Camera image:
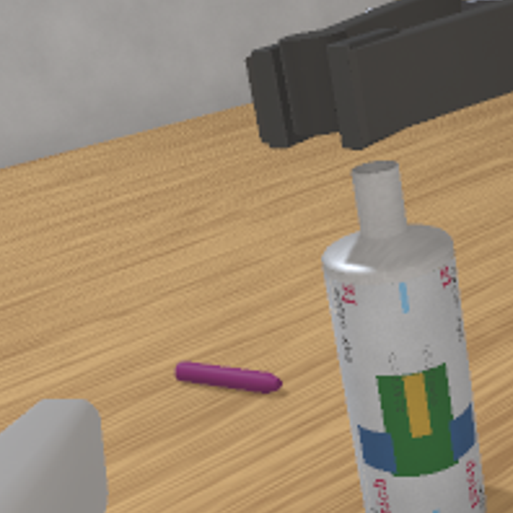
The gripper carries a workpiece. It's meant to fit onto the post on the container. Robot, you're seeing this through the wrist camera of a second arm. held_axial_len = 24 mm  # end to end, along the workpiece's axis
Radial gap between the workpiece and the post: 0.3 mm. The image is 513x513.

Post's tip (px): (374, 166)
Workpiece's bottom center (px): (327, 127)
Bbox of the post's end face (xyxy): [350, 160, 398, 173]
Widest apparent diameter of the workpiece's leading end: 67 px
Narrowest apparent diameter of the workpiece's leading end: 13 px
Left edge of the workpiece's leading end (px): (294, 133)
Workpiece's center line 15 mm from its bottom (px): (318, 69)
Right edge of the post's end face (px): (398, 163)
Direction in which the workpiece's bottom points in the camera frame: [0.15, 0.94, 0.31]
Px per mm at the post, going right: 3.8
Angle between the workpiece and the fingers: 90 degrees
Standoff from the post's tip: 12.6 mm
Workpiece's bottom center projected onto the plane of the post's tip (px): (335, 175)
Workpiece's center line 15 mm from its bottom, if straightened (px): (318, 69)
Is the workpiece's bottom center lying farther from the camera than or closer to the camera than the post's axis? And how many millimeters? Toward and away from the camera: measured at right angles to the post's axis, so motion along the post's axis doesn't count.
Hard to tell from this view: somewhere between 4.0 mm closer and 8.0 mm farther. I'd look again from closer, or from another side.
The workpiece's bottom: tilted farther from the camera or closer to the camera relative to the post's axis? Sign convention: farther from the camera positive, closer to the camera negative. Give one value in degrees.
0
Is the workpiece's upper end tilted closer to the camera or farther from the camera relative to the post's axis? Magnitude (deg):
0 degrees
